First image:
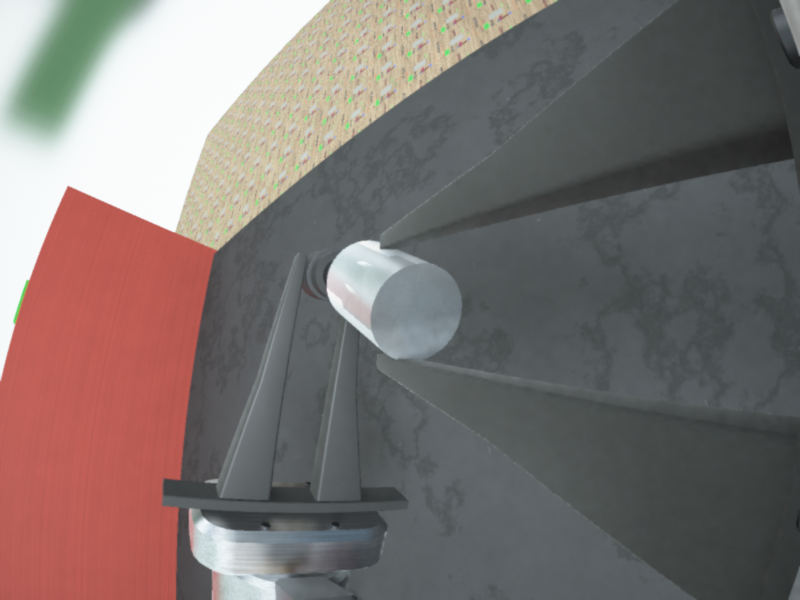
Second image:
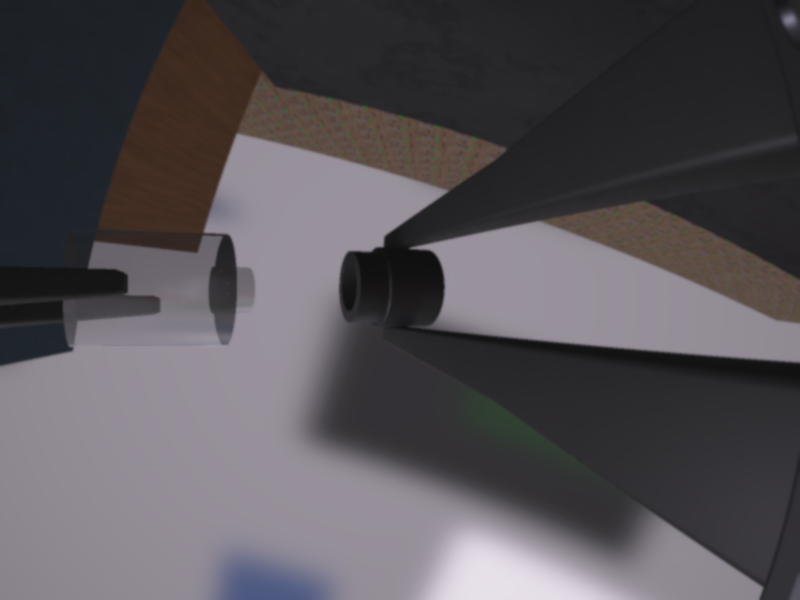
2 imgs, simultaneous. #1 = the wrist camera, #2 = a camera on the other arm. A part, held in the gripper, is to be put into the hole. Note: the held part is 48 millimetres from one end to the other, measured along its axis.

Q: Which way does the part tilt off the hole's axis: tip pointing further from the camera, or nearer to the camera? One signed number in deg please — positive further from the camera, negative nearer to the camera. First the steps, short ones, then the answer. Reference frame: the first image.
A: Tip at (360, 277)
30 mm back along its center line: (392, 297)
If it were straight, that would be at (396, 279)
The difference has a component of 2.3 px nearer to the camera
At about 2.87 px/mm, that's 2.3 / 2.87 = 0.8 mm
Its back end leans asin(0.8 / 30) = 2° that way, so its tip points further from the camera
So: 2

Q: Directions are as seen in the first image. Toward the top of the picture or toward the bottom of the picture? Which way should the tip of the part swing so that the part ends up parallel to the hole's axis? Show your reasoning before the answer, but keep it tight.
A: Tip at (360, 277)
30 mm back along its center line: (392, 297)
If it were straight, that would be at (396, 279)
The difference has a component of 18.4 px toward the bottom of the picture
At about 3.21 px/mm, that's 18.4 / 3.21 = 5.7 mm
Its back end leans asin(5.7 / 30) = 11° that way, so its tip points toward the top of the picture
So: Down
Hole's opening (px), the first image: (338, 275)
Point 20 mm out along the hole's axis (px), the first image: (355, 276)
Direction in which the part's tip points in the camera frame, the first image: [-0.42, -0.25, 0.87]
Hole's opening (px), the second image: (349, 286)
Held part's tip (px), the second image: (249, 290)
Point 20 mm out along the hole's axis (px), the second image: (279, 285)
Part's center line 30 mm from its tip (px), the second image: (138, 288)
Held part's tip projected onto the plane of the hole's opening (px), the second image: (349, 291)
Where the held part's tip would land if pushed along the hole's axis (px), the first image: (335, 276)

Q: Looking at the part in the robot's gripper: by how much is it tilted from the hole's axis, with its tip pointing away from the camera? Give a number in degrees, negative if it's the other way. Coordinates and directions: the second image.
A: 11
